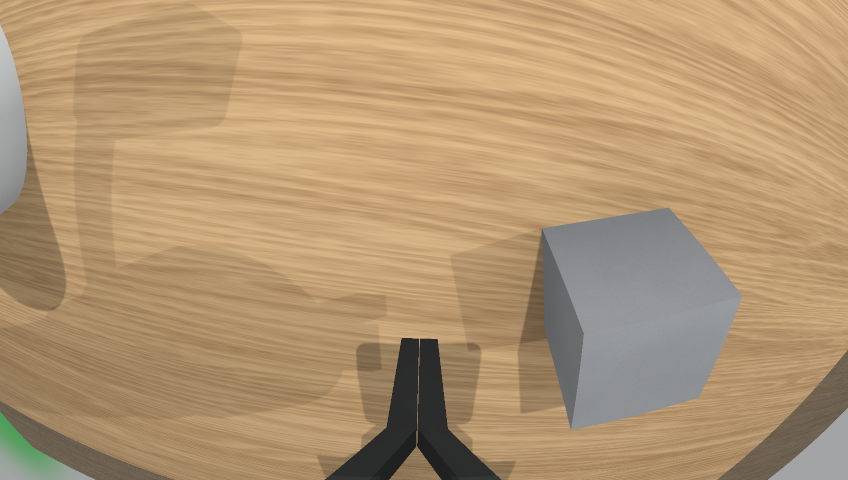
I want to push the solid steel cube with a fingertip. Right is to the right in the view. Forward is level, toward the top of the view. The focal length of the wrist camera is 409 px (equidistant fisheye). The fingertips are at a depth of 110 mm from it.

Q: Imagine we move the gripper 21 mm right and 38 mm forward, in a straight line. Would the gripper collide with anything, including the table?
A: No

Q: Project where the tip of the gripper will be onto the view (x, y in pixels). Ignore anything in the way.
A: (513, 233)

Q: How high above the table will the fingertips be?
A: 25 mm

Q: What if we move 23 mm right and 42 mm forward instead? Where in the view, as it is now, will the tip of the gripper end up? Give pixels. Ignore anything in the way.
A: (524, 219)

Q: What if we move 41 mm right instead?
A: (563, 346)
